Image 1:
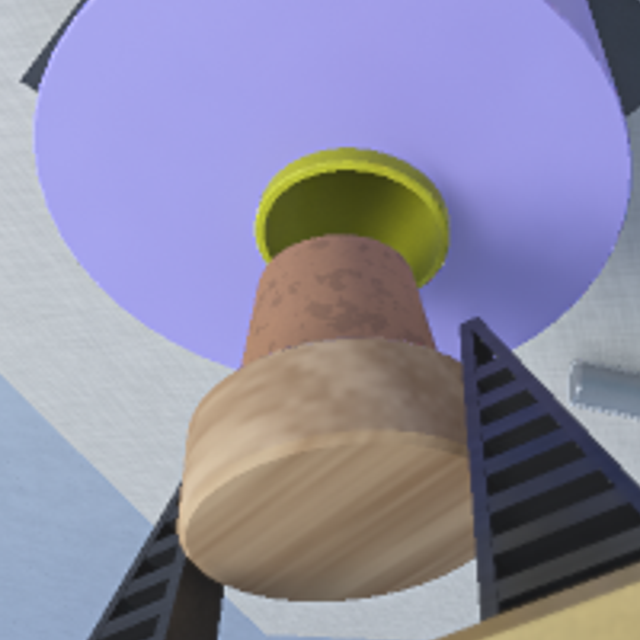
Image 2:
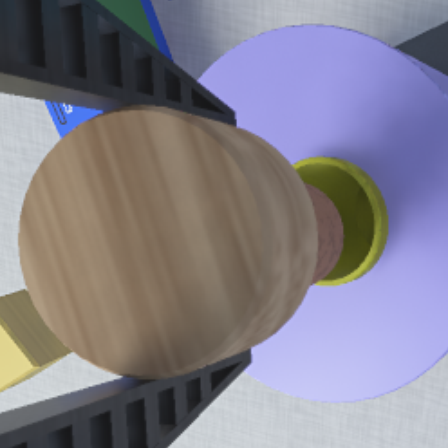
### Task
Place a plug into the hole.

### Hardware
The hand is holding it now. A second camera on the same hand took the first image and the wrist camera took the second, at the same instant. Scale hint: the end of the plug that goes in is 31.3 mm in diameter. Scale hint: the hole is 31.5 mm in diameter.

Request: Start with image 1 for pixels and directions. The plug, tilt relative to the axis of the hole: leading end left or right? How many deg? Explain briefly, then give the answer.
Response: Leading end at (336, 289)
30 mm back along its center line: (346, 454)
If it were straight, that would be at (315, 447)
The difference has a component of 31.1 px right
At about 7.19 px/mm, that's 31.1 / 7.19 = 4.3 mm
Its back end leans asin(4.3 / 30) = 8° that way, so its leading end points left
So: 8° left
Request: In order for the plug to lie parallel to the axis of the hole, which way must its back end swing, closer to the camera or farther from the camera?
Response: Closer
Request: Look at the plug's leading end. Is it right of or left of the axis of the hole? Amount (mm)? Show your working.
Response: Leading end at (336, 289), hole at (352, 239)
Gap along the axis ≈ 11.1 mm
Pushed straight in, it lands at (342, 244)
Its miss has a component of 9.1 px left
Scale that way ≈ 5.62 px/mm
Offset = 9.1 / 5.62 = 1.6 mm
So: 1.6 mm left
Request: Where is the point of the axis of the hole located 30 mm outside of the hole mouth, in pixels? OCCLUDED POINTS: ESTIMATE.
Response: (335, 377)
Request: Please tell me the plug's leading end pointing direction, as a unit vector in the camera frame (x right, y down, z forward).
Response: [-0.12, -0.62, 0.77]
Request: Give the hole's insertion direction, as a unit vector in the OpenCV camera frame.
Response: [0.02, -0.57, 0.82]
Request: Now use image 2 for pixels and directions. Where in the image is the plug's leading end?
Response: (292, 235)
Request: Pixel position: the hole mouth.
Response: (321, 222)
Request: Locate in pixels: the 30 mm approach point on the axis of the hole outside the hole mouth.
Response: (225, 236)
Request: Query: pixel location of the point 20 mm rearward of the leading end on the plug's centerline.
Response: (232, 238)
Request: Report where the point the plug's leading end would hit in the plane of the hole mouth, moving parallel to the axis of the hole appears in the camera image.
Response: (321, 230)
